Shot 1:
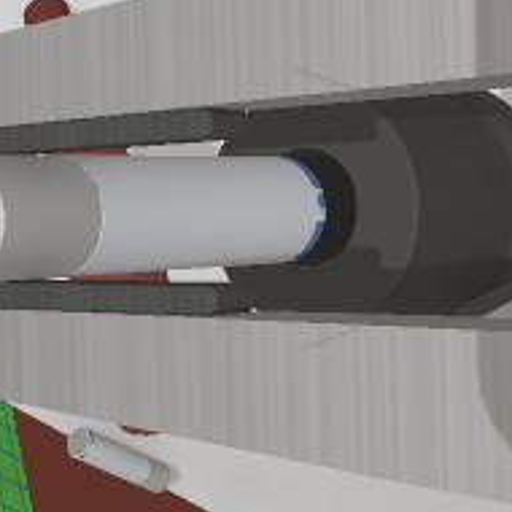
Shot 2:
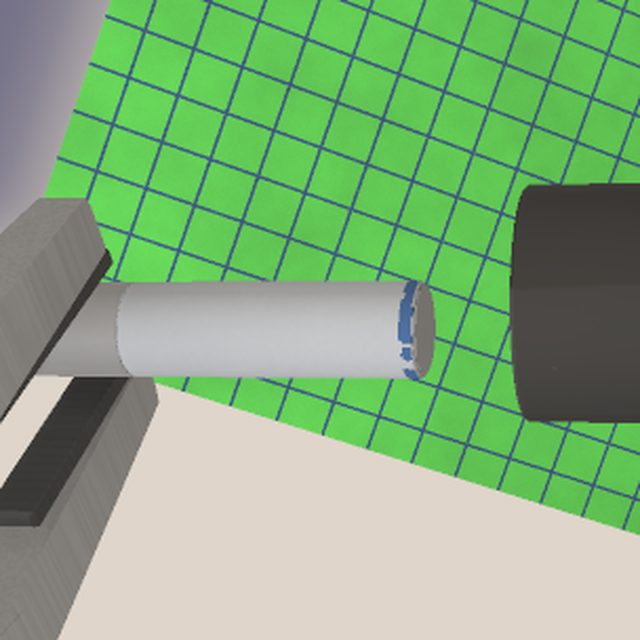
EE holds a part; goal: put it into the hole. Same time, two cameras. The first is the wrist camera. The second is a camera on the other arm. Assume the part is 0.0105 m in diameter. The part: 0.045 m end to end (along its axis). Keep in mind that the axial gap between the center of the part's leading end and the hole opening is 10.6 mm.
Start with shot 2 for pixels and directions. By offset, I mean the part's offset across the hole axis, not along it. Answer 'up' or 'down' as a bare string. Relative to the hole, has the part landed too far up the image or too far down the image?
down
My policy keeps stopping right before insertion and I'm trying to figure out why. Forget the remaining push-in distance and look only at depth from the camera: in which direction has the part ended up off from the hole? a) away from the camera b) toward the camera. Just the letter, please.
b
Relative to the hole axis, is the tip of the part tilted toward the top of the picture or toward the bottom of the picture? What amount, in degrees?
0.0°
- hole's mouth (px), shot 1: (304, 207)
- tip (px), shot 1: (281, 209)
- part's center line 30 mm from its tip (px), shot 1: (74, 215)
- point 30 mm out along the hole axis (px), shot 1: (115, 212)
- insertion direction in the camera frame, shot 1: [0.77, -0.02, 0.63]
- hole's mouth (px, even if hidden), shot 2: (528, 303)
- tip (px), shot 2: (425, 329)
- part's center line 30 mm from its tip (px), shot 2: (158, 329)
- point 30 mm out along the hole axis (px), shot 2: (263, 303)
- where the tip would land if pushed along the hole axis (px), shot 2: (523, 330)
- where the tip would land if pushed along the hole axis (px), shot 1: (343, 207)
